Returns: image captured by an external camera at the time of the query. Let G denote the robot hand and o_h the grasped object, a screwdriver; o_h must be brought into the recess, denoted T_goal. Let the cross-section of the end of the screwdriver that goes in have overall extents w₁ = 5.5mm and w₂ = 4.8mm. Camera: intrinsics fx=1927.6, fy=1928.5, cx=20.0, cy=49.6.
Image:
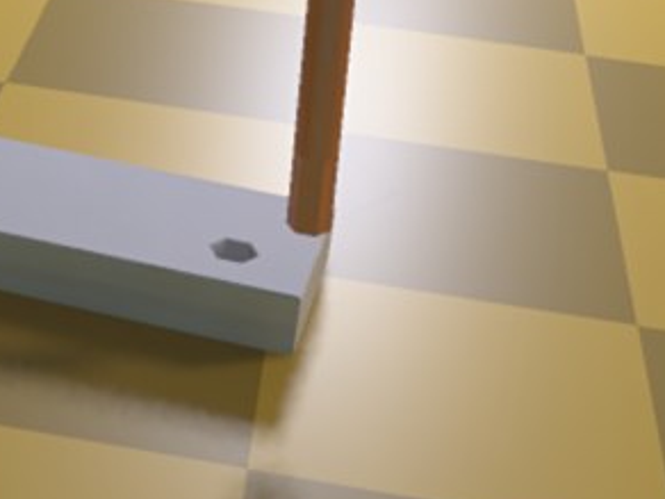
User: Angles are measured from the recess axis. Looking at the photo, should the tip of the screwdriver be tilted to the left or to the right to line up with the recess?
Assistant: To the left.

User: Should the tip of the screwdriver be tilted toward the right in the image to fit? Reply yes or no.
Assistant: no

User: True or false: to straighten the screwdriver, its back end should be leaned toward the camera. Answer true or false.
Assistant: true

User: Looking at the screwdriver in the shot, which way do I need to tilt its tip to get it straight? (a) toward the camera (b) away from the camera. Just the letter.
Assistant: b

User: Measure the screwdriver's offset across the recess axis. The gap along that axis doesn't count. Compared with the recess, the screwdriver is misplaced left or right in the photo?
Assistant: Right

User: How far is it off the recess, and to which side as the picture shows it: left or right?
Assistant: 8.7 mm to the right

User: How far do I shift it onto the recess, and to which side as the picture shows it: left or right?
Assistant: 8.7 mm to the left

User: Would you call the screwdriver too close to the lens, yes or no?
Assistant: Yes

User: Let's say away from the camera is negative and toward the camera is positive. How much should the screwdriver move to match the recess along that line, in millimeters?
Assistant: -4.2 mm

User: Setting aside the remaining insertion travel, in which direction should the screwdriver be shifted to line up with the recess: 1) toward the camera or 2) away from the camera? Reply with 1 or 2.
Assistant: 2
